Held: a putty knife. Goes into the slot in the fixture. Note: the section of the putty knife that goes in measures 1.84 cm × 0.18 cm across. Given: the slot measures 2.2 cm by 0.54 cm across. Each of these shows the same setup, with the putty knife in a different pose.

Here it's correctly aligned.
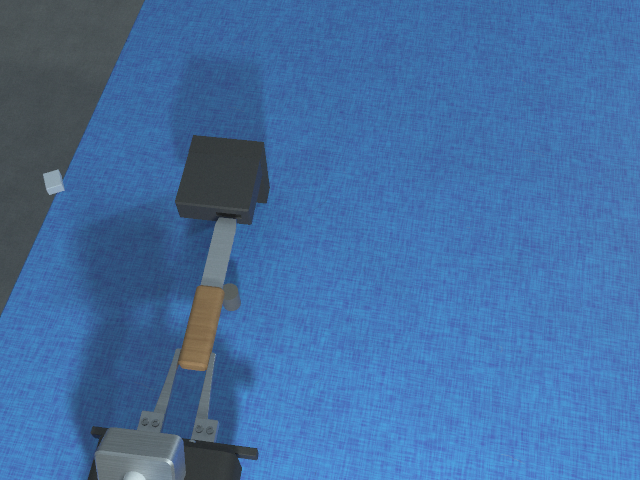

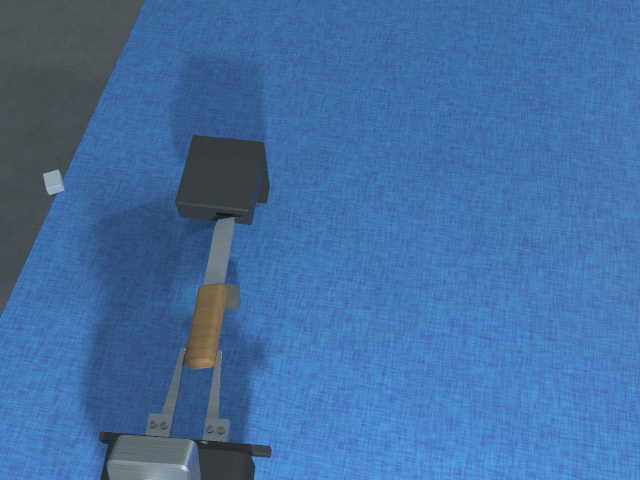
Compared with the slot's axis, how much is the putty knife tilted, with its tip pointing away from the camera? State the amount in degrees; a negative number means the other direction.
+4.7

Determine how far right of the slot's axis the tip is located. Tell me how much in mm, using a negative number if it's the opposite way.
-1.2

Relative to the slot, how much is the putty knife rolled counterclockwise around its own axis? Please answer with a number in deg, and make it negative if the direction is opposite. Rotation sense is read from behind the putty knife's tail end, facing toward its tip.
+20.0

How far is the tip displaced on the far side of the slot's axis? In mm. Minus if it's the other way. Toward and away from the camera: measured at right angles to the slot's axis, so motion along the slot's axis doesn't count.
-5.2

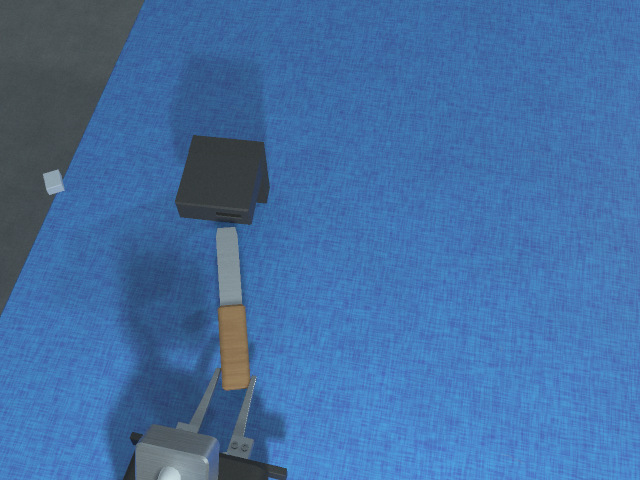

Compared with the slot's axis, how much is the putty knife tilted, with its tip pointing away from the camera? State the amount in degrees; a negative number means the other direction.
-11.9

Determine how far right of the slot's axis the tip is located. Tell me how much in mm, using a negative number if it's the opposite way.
+0.6

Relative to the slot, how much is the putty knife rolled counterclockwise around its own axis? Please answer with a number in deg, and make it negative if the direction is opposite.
-5.0

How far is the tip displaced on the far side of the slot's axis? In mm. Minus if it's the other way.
+2.1

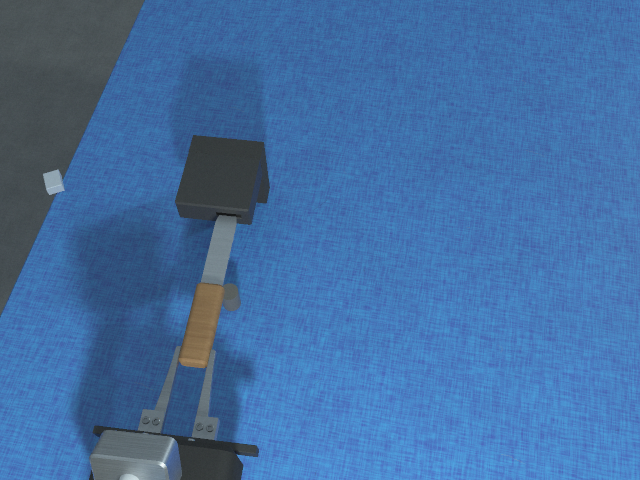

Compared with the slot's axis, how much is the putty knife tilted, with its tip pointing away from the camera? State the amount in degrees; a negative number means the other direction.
+0.2

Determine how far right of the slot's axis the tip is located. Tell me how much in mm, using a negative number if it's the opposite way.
-0.4

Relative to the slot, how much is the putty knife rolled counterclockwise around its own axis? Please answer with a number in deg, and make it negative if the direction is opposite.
0.0

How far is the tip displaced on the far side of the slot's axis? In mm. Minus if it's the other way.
-0.6

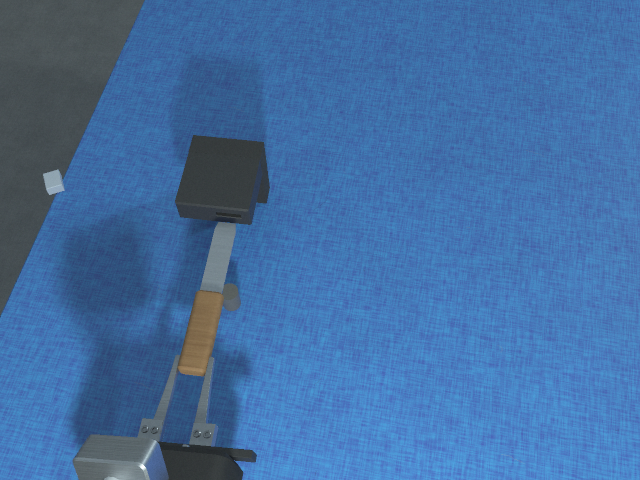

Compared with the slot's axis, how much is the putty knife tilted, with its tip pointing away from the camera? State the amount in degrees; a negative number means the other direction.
0.0

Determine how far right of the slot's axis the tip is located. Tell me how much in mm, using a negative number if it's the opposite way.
+0.4

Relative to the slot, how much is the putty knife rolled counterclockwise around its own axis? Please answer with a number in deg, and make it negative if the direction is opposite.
0.0

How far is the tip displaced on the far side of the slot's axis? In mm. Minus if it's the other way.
+1.6

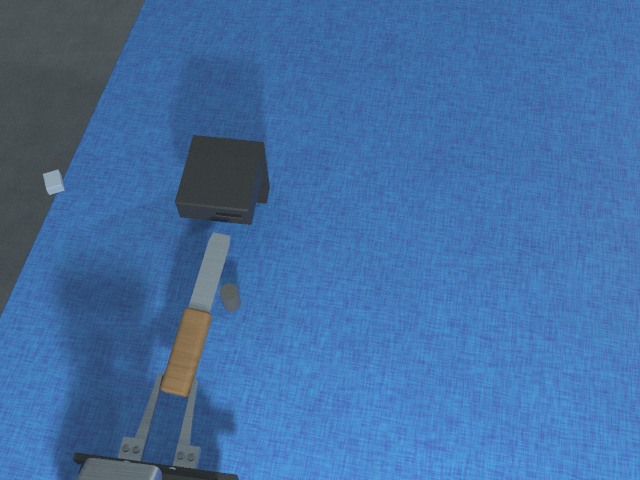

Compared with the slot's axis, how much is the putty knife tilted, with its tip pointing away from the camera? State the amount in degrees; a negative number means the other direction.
-11.0

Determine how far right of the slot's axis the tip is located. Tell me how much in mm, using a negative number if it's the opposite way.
-1.7

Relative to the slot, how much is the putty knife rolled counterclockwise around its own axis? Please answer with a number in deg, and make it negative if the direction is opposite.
+1.9

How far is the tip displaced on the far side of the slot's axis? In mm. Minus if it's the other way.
-5.2

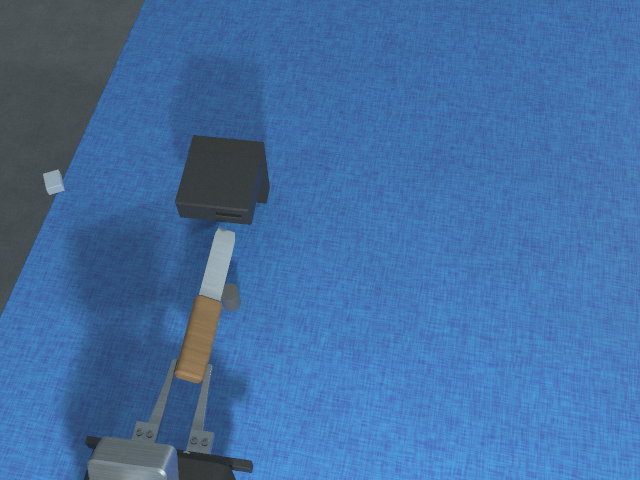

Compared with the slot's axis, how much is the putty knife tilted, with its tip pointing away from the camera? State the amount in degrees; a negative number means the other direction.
+1.1

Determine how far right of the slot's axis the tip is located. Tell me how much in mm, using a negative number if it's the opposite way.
+1.6

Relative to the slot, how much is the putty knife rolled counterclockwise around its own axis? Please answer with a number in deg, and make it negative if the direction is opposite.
-24.0

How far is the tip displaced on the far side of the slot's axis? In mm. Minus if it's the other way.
+5.6

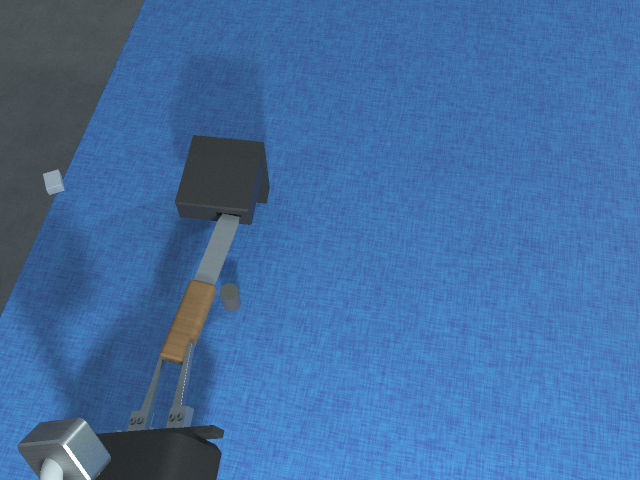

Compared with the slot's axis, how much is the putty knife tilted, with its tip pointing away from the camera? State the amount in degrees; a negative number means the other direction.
-2.7

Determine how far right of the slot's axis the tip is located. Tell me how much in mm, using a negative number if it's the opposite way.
+2.4

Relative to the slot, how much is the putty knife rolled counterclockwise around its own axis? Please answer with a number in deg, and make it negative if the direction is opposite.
+1.7

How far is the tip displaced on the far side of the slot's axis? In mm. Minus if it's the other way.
-3.2
